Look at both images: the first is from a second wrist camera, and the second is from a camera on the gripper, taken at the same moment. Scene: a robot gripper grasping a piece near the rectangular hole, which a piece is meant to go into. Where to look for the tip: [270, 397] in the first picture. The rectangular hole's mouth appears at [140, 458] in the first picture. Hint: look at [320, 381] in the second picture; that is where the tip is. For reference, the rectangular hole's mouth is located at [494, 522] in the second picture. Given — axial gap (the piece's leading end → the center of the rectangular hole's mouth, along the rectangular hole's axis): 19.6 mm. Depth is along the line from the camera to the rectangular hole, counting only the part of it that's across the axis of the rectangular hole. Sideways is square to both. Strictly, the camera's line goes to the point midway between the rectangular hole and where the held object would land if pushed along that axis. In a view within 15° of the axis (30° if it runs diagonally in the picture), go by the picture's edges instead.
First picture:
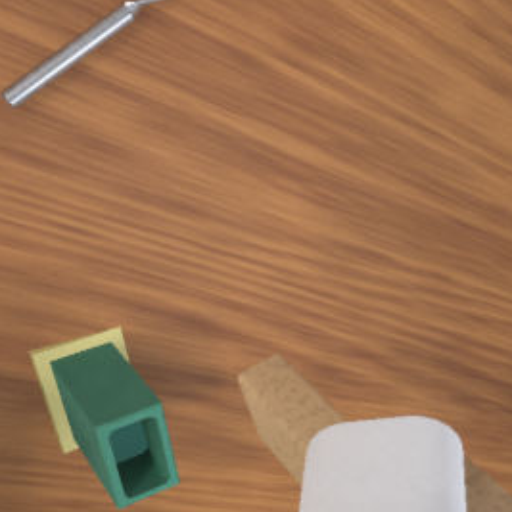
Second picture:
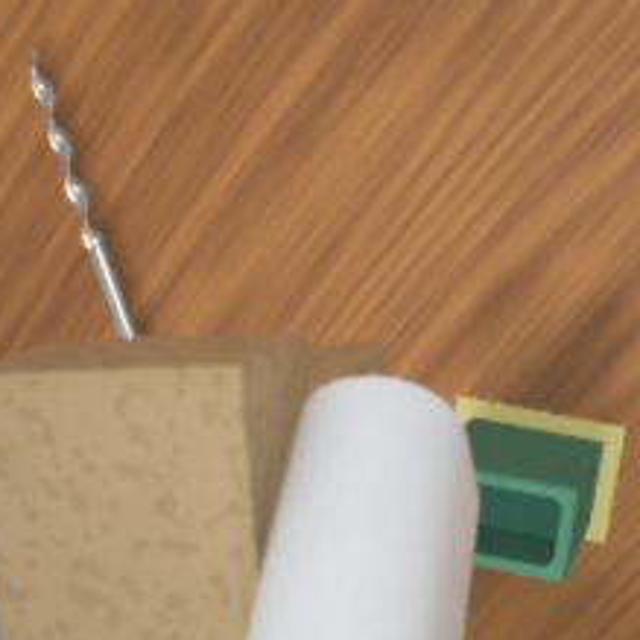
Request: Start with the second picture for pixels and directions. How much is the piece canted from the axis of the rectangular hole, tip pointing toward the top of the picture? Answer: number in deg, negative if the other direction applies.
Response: 1.2

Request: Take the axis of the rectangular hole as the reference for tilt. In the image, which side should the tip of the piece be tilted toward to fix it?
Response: Right

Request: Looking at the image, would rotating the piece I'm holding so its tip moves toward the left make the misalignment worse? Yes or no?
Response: Yes

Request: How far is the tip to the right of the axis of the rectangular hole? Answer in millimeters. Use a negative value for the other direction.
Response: -13.1

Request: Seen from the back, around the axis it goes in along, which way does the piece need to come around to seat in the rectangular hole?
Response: Clockwise

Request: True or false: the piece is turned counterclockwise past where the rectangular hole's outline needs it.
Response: True

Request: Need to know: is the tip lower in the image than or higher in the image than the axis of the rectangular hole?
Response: higher

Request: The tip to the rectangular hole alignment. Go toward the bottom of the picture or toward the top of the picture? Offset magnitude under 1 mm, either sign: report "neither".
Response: down
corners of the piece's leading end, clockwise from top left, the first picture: [236, 375], [280, 351], [302, 417], [261, 441]
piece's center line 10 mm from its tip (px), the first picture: [302, 431]
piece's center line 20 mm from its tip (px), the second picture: [253, 426]
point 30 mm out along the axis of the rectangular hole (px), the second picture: [431, 610]
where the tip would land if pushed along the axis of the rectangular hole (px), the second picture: [376, 352]
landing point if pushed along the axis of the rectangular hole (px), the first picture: [216, 345]

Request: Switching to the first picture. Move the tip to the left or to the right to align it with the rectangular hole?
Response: left

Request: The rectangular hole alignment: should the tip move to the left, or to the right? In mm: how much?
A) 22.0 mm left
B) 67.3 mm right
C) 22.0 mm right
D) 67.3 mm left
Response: A
